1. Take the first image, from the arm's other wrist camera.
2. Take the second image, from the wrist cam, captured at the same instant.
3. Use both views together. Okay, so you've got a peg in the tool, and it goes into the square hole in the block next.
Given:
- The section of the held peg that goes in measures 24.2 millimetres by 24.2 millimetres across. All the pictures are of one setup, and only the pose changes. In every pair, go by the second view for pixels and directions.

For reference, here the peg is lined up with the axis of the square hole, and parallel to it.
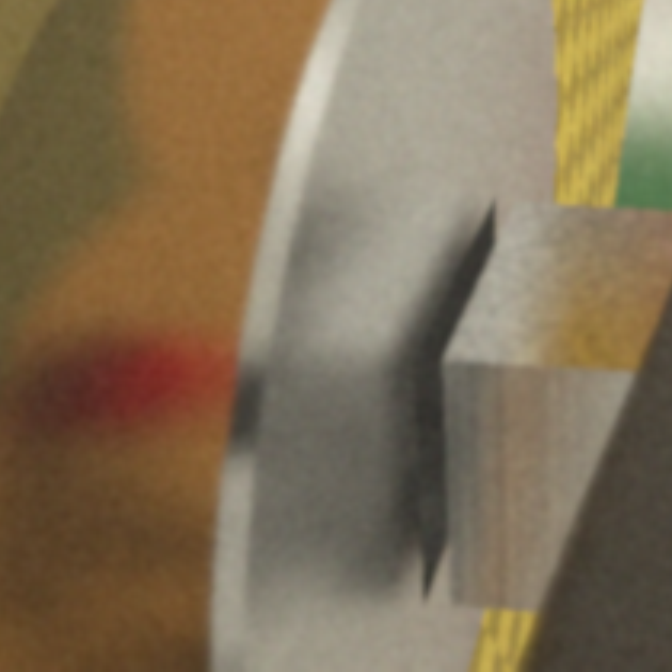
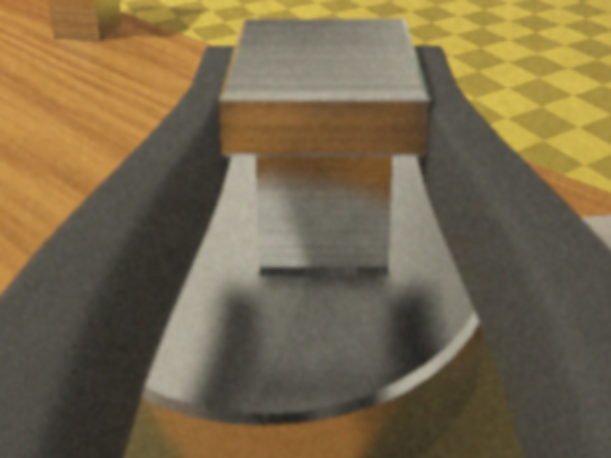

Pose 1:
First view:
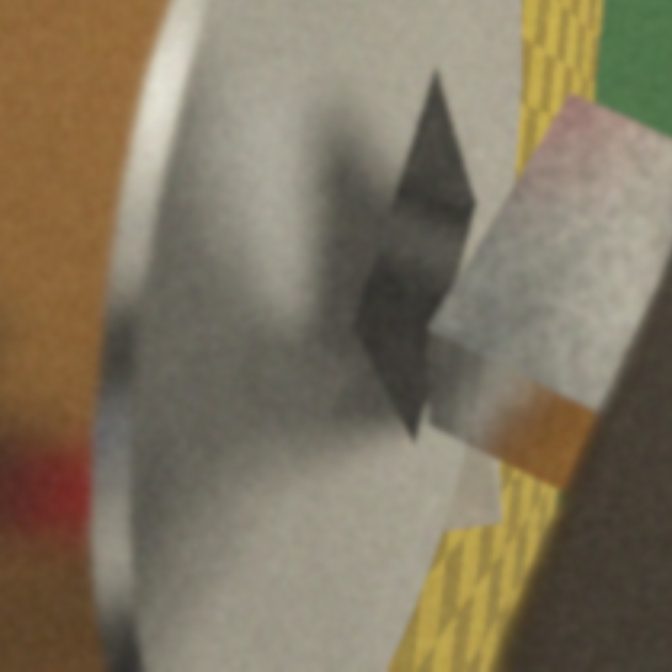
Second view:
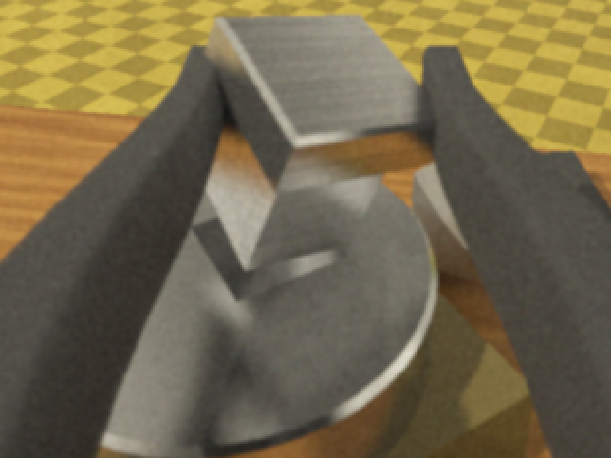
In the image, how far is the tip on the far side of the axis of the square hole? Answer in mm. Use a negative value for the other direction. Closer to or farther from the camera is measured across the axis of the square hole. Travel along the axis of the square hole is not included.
2.0

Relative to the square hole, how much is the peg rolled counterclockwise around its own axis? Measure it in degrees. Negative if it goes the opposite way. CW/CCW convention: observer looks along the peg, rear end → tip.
1

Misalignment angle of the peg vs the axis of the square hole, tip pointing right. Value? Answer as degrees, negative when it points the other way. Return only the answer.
-18
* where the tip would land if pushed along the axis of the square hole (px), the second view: [274, 234]

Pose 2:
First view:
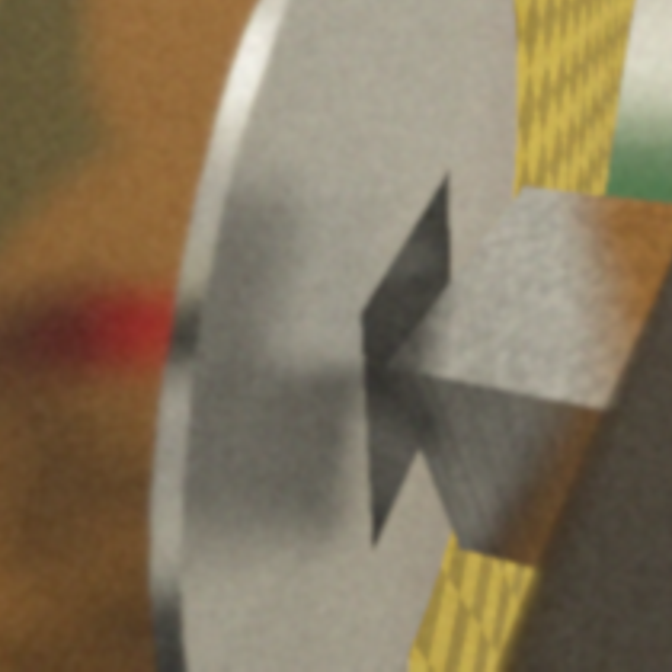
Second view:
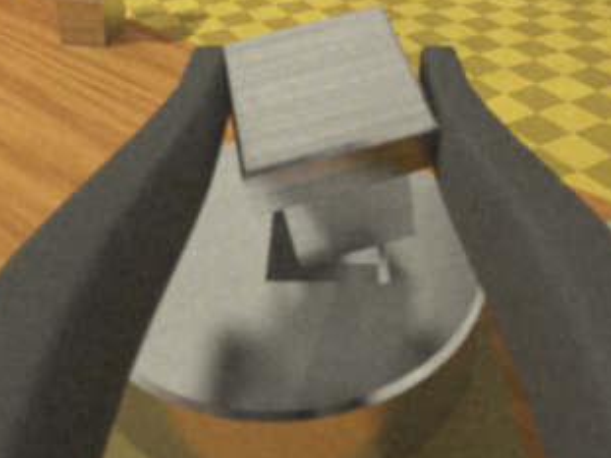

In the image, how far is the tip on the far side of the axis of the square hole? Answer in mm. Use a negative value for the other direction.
3.8

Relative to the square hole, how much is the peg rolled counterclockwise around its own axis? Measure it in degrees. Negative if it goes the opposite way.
12

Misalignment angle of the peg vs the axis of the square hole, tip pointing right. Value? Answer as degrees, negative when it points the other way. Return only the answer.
7
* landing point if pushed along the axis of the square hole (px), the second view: [343, 228]

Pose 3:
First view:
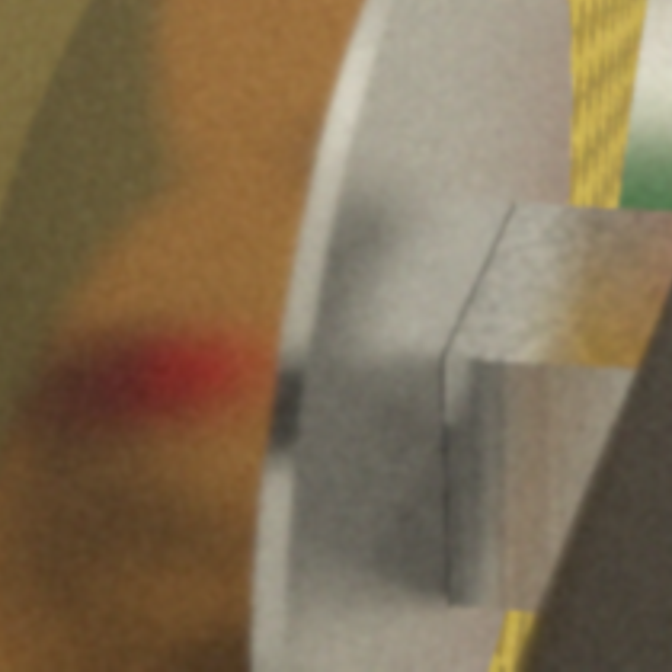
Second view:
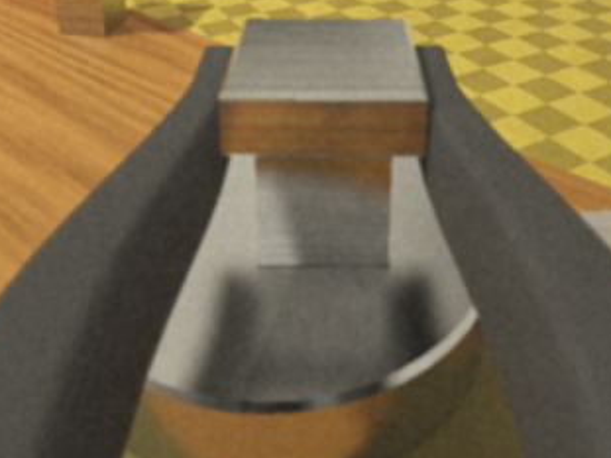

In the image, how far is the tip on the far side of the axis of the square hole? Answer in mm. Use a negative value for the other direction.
-0.1

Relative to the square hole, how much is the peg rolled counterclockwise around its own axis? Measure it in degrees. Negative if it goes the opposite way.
0

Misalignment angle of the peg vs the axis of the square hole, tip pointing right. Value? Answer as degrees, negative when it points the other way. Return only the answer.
0
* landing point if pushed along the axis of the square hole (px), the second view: [324, 224]

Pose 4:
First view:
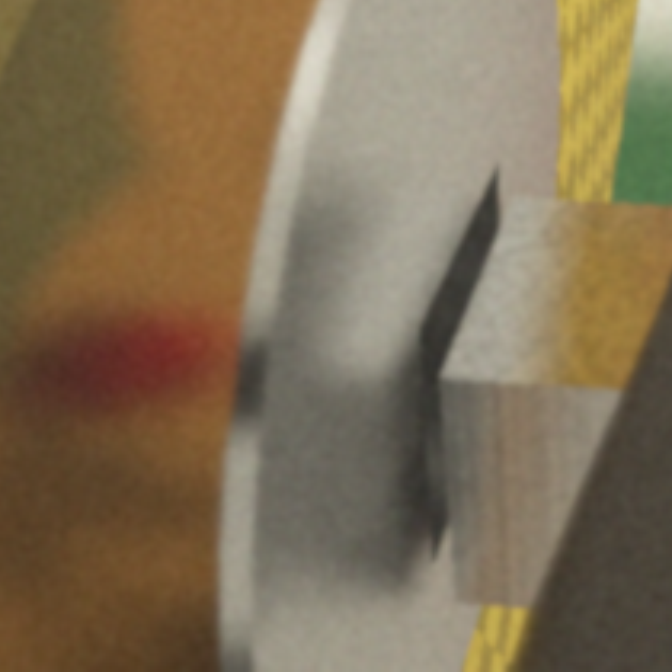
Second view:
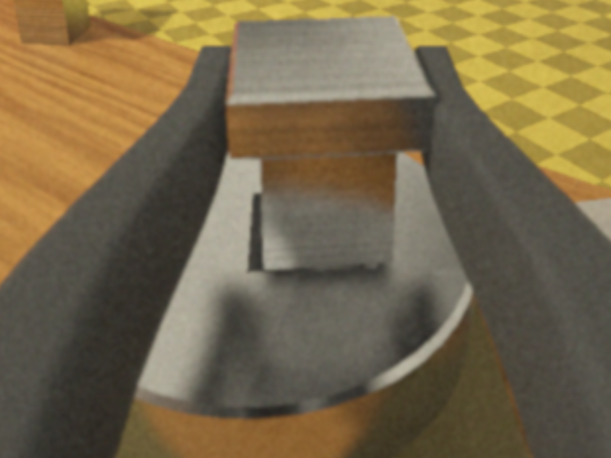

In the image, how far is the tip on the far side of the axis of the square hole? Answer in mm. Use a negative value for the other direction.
-1.4

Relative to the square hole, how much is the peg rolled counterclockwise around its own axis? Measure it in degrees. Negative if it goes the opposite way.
2

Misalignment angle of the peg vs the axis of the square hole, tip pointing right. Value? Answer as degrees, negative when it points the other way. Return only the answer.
0
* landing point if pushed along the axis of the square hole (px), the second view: [323, 231]

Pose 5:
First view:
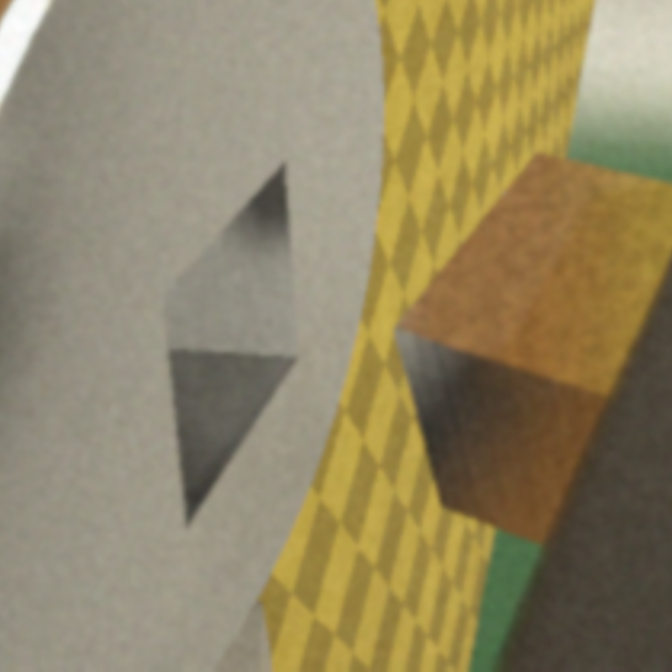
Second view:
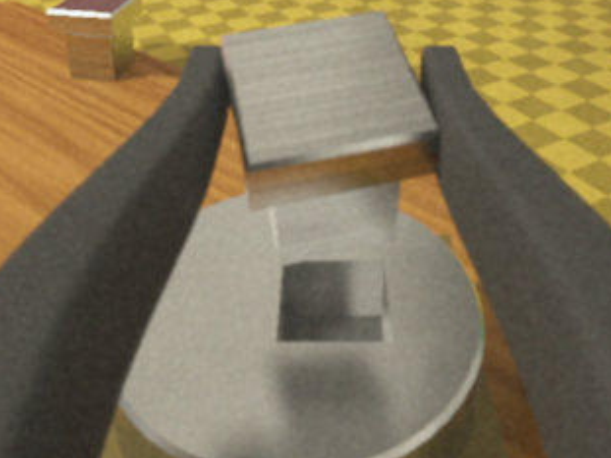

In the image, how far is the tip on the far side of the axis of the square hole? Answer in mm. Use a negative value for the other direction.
0.8

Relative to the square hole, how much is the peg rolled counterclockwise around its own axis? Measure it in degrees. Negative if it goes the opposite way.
13

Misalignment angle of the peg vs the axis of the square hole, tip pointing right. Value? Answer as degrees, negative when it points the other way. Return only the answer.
0
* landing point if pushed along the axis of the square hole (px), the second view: [324, 295]
